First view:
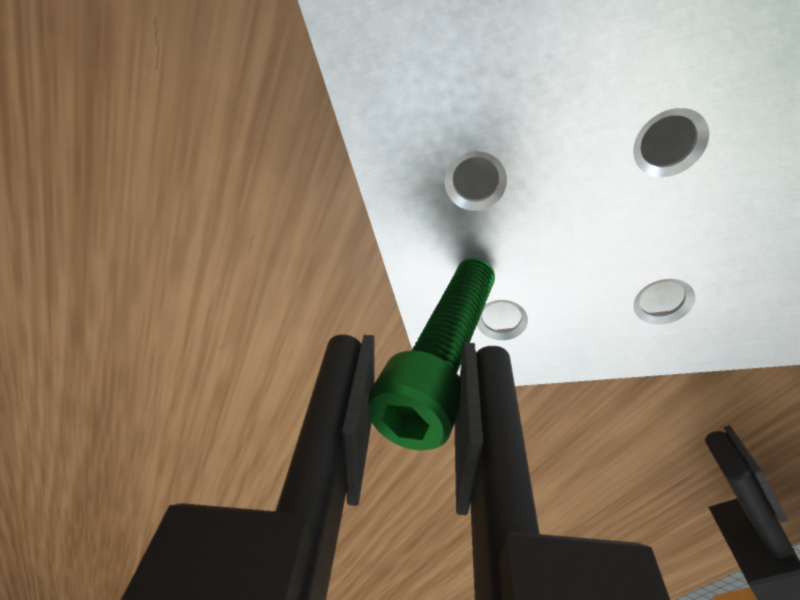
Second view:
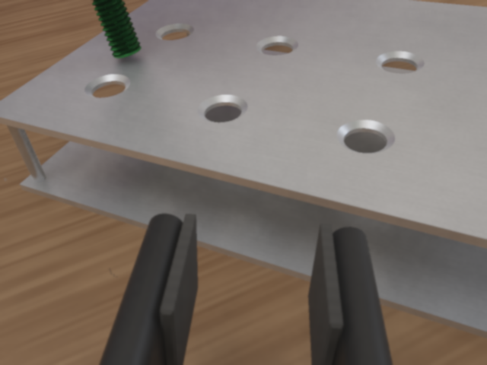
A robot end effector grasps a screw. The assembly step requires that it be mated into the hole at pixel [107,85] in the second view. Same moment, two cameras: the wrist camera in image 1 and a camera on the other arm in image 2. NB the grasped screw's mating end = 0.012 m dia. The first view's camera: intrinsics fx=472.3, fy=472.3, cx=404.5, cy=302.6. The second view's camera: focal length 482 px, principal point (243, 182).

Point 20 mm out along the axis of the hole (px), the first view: (502, 363)
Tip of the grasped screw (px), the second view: (127, 52)
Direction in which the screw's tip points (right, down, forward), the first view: [0.36, -0.55, 0.75]
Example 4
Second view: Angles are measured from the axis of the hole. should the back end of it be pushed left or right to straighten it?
right
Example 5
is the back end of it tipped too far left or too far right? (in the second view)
left
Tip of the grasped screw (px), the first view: (476, 274)
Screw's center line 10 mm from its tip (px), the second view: (117, 27)
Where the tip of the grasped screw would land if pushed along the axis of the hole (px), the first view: (476, 269)
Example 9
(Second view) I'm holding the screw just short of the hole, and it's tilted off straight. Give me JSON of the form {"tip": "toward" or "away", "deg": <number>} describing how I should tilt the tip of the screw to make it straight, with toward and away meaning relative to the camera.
{"tip": "away", "deg": 10}
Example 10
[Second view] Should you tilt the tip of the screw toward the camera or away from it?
away
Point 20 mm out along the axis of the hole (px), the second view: (91, 33)
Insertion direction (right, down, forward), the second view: [0.08, 0.75, 0.66]
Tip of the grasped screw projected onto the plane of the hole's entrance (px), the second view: (129, 59)
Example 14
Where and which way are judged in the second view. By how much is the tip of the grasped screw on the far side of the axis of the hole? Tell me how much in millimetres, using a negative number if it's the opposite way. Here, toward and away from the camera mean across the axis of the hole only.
18
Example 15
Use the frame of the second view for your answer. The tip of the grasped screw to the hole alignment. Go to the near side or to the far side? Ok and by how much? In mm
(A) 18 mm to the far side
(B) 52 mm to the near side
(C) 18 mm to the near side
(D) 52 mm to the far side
C
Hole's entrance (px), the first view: (501, 320)
